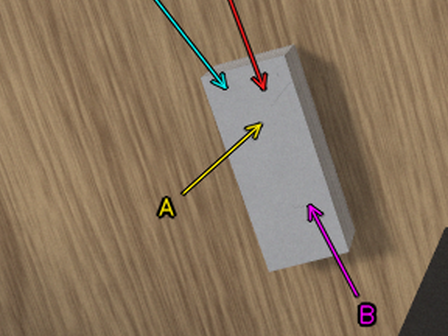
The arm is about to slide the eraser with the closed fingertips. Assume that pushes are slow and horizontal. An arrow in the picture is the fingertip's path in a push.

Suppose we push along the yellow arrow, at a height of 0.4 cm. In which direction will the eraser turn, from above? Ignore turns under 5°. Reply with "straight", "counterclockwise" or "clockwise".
clockwise
